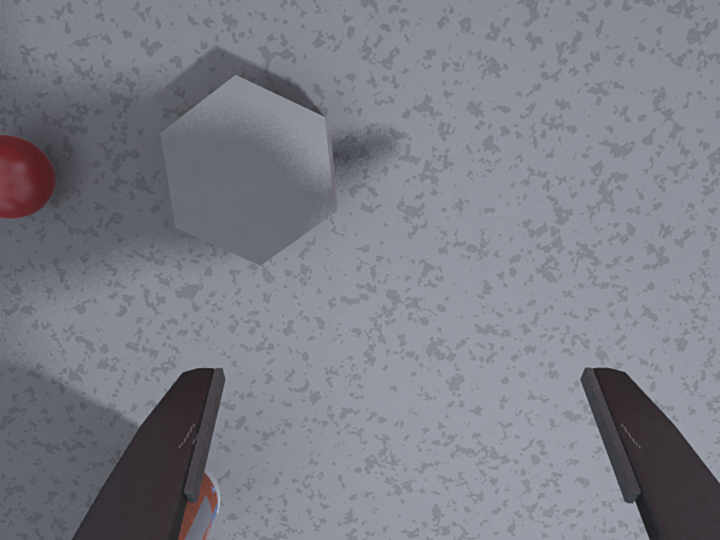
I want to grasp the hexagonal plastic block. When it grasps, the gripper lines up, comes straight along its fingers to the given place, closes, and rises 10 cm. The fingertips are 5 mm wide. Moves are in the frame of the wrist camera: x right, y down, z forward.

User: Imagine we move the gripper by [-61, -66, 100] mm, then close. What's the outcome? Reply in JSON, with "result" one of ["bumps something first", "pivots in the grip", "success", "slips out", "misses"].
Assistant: {"result": "success"}

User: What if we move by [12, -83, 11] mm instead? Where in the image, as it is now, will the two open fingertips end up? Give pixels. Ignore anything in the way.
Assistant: [276, 67] and [608, 65]

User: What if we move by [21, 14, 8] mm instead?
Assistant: [307, 417] and [645, 417]
